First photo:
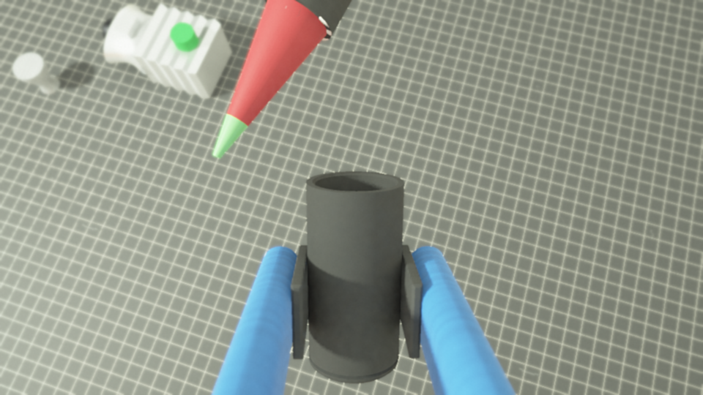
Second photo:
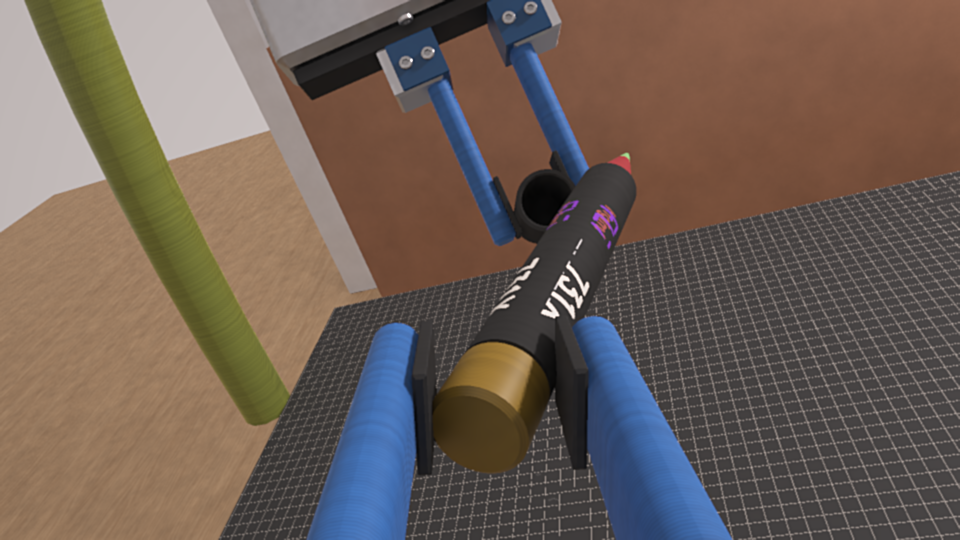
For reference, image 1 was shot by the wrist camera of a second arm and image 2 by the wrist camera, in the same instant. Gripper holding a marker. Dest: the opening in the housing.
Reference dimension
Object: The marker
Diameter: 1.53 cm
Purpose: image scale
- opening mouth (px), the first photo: x=355, y=181
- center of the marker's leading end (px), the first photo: x=216, y=156
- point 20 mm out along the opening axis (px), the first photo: x=355, y=78
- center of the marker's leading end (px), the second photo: x=626, y=155
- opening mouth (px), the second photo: x=547, y=200
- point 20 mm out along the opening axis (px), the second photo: x=552, y=188
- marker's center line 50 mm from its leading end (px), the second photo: x=594, y=214
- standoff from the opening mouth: 5 mm
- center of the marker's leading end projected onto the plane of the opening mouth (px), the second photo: x=623, y=159
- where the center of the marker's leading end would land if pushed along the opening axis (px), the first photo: x=218, y=183
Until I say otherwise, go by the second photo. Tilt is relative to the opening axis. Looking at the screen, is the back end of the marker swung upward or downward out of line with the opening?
downward
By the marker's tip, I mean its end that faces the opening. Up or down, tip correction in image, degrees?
Down 28°
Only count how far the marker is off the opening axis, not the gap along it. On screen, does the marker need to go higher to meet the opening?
No
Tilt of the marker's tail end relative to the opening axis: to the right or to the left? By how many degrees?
left, 18 degrees
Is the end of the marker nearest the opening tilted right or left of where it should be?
right
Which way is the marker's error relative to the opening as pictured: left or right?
Right
